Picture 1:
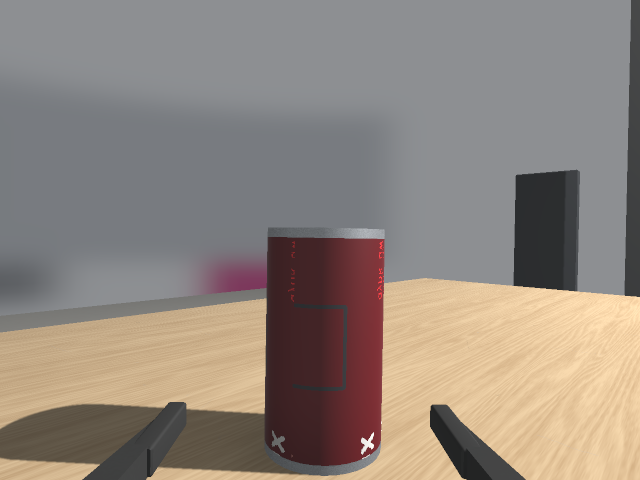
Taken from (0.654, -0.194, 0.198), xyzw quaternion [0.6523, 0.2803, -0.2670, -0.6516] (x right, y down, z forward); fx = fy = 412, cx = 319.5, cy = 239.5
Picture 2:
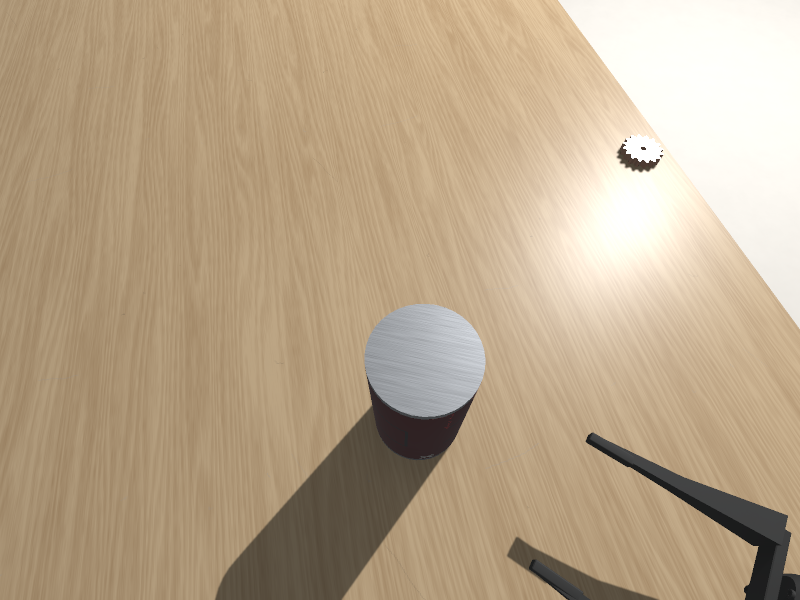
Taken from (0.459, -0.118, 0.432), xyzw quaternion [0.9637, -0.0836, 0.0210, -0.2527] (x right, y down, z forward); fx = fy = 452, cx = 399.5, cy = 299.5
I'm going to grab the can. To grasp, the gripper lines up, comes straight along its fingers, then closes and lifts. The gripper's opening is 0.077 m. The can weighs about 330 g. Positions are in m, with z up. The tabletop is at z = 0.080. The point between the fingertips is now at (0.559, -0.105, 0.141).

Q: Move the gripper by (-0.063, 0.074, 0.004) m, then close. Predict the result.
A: It's held firmly, and lifts cleanly.

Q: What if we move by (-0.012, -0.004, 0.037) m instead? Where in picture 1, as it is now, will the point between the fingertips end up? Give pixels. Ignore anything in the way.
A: (276, 296)

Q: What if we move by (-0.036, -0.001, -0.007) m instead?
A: (243, 403)
